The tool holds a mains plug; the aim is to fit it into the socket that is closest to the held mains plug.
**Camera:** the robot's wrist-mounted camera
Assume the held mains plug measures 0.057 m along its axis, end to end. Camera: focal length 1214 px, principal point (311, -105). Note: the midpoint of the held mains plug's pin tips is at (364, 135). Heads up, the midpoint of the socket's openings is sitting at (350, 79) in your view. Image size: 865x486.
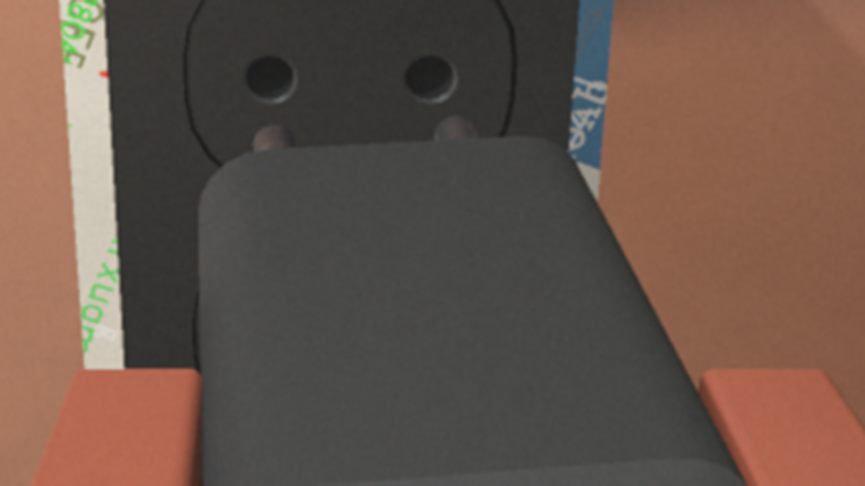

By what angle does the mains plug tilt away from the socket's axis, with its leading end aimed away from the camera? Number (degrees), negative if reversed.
-4
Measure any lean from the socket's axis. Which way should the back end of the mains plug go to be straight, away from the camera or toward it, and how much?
Toward the camera, 4 degrees.
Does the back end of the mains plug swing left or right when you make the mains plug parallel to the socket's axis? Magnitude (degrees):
left, 5°
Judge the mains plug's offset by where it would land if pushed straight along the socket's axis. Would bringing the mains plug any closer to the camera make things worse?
Yes
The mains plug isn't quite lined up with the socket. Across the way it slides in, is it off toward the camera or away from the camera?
toward
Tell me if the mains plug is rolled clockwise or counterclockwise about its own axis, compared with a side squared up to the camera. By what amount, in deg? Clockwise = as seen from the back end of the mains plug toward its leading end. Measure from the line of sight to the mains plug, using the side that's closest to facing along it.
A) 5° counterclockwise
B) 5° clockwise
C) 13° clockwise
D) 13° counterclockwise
C
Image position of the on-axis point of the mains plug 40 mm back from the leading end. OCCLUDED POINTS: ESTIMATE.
(438, 427)
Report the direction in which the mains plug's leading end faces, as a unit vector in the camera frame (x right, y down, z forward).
[-0.10, -0.36, 0.93]
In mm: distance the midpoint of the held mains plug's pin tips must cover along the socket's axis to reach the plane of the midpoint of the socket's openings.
16.7 mm
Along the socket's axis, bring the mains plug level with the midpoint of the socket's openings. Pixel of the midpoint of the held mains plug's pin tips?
(358, 66)
